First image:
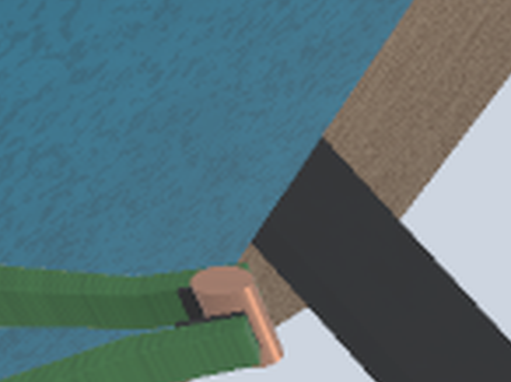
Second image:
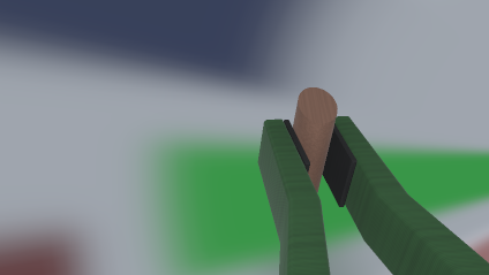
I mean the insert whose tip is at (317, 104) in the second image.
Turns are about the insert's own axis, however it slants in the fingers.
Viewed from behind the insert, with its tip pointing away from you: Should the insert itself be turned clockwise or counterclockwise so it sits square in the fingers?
clockwise
